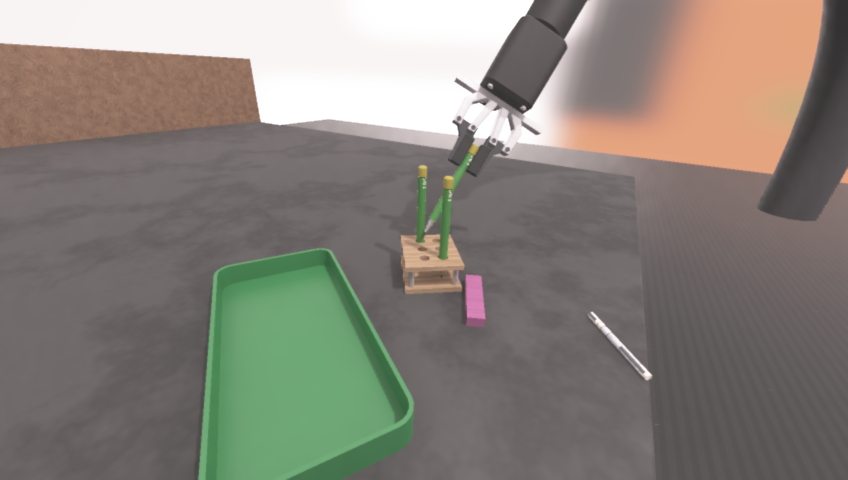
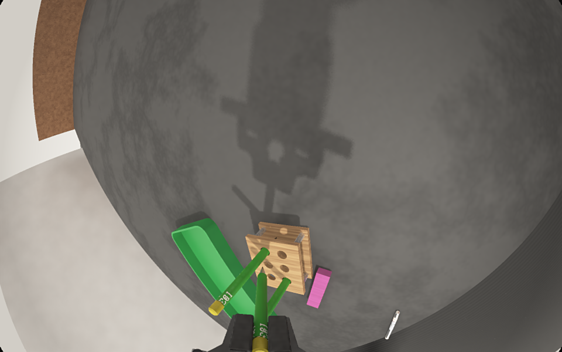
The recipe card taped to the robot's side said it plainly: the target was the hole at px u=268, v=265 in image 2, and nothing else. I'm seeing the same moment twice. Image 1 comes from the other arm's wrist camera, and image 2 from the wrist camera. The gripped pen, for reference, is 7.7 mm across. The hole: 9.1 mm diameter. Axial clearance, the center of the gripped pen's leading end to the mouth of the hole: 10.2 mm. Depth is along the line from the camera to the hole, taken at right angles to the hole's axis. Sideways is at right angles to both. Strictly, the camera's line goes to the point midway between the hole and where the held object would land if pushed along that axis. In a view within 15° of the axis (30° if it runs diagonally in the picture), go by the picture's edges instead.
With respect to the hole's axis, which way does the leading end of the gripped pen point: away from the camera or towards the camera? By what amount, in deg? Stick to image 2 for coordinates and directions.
away, 31.6°
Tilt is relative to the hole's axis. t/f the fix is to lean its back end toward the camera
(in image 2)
false
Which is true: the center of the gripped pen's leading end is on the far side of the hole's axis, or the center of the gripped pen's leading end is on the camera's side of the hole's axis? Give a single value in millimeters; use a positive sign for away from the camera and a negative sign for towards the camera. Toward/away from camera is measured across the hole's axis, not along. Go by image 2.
-6.2
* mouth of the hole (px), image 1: [422, 248]
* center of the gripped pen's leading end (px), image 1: [423, 236]
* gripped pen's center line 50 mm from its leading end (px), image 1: [449, 189]
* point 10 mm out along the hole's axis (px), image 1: [422, 239]
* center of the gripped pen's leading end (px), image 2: [262, 267]
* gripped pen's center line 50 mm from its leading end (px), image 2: [261, 300]
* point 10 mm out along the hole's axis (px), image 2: [263, 271]
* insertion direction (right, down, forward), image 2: [0.43, -0.33, 0.84]
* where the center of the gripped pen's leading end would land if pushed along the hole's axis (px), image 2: [268, 259]
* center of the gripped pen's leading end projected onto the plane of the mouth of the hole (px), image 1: [422, 245]
